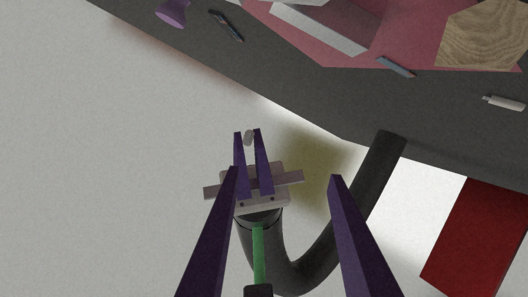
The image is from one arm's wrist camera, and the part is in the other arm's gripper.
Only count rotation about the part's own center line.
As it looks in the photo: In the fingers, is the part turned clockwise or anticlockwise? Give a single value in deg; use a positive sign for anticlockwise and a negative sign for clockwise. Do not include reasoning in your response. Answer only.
-26
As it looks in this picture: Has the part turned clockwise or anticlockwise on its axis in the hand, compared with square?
clockwise
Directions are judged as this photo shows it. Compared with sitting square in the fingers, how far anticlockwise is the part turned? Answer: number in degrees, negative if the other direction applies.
-26
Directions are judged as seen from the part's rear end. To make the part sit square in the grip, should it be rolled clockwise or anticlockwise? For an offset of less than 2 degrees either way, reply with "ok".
clockwise
